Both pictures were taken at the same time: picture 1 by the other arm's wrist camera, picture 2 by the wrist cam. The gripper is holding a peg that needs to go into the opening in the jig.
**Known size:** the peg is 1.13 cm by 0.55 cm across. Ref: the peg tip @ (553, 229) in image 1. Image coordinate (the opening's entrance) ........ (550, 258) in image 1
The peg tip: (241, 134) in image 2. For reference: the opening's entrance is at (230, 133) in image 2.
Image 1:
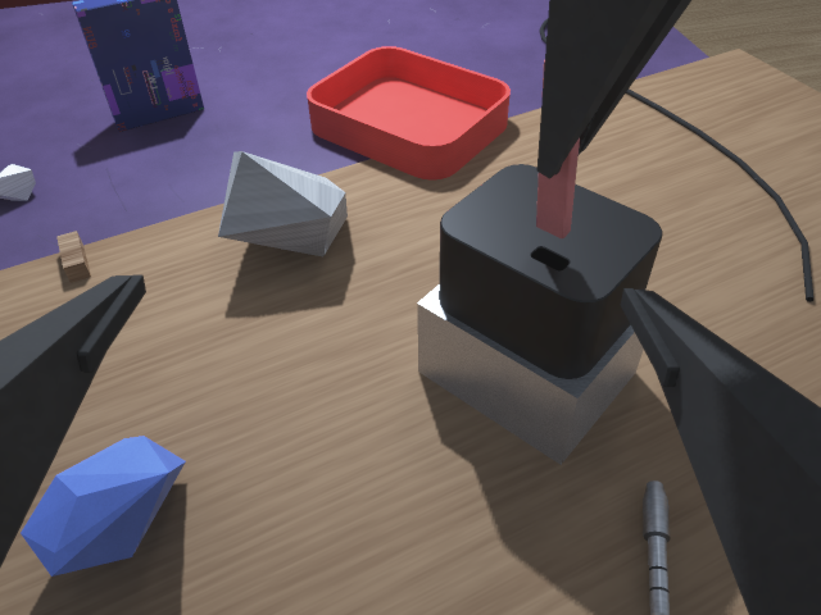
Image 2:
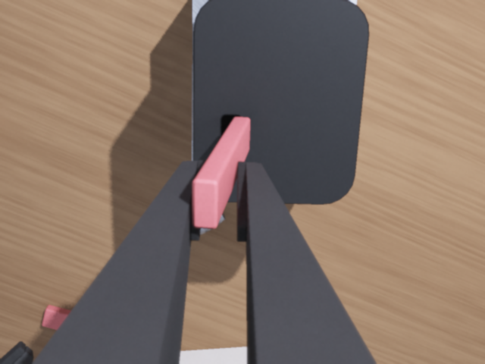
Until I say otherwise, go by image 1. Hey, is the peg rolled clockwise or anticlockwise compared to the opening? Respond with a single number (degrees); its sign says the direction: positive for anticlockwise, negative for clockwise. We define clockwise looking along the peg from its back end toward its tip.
0.0
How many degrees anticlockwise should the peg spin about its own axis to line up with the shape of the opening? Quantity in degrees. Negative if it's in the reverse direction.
0.0
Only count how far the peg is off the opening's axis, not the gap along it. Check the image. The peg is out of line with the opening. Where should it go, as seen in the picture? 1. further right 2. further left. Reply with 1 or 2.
1
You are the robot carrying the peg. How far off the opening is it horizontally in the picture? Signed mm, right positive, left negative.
-1 mm
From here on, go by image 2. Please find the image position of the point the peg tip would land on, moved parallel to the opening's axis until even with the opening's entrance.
(241, 127)
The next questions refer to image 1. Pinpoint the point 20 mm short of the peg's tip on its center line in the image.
(556, 185)
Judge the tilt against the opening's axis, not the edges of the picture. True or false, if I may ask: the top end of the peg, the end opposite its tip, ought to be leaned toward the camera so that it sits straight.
False
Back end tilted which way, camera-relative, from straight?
Toward the camera.
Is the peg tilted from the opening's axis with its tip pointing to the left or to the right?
right
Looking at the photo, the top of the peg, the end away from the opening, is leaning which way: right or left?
left
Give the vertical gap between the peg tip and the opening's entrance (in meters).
0.010 m
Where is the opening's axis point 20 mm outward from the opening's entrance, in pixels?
(557, 213)
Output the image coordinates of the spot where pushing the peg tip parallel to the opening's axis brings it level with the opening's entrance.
(549, 250)
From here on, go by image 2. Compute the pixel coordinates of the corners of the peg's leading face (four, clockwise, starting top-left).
(235, 118), (248, 119), (247, 149), (234, 148)
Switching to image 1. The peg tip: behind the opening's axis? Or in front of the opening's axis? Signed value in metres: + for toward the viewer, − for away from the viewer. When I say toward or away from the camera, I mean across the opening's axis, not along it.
-0.004
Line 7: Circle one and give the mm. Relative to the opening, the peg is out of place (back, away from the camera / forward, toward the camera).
Back, away from the camera, 4 mm
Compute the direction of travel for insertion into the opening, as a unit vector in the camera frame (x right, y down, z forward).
[0.02, 0.70, 0.72]
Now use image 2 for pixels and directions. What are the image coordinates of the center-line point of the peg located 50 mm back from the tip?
(216, 183)
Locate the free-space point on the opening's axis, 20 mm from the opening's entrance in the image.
(230, 149)
